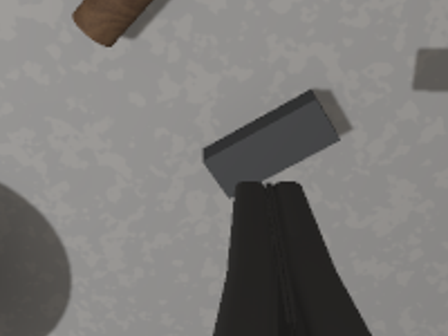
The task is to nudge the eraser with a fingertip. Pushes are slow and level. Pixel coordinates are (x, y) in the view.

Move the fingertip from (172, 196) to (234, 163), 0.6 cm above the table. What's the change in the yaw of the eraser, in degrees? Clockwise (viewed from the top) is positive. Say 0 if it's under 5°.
0
